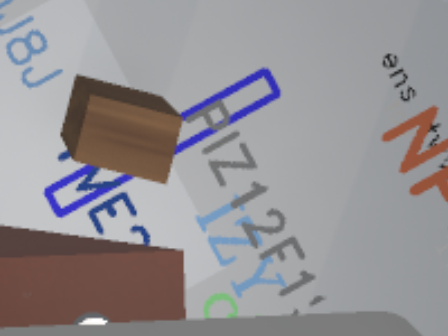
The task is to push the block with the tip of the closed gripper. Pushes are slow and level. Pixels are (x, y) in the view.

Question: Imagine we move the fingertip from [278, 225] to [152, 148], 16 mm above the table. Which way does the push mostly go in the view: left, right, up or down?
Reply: left

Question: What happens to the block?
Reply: It slides along with almost no turn.
